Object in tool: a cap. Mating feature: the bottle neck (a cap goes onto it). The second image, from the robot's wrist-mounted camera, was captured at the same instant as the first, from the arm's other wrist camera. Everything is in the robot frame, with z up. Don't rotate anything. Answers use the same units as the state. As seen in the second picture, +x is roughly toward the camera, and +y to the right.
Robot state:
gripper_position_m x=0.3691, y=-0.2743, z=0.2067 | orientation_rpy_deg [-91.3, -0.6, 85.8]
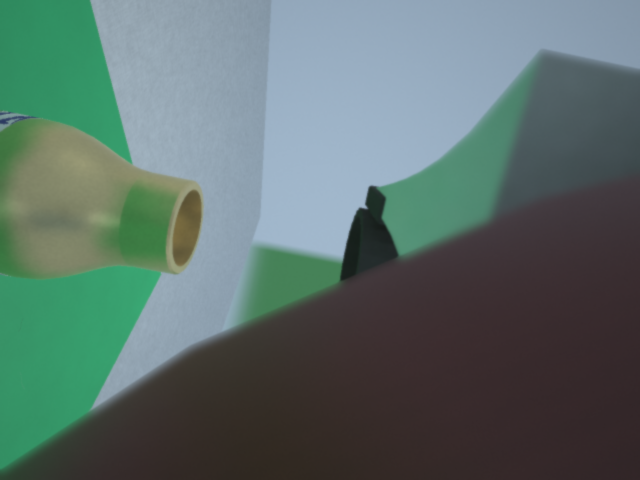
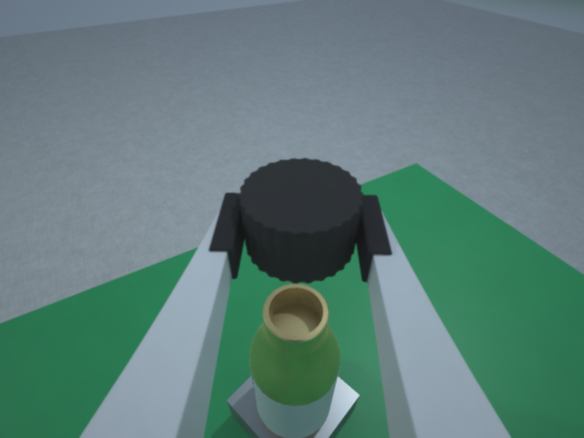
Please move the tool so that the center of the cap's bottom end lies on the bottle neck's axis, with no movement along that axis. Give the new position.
x=0.3636, y=-0.2747, z=0.2067
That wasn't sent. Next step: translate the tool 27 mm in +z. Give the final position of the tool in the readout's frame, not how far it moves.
x=0.3691, y=-0.2743, z=0.2337
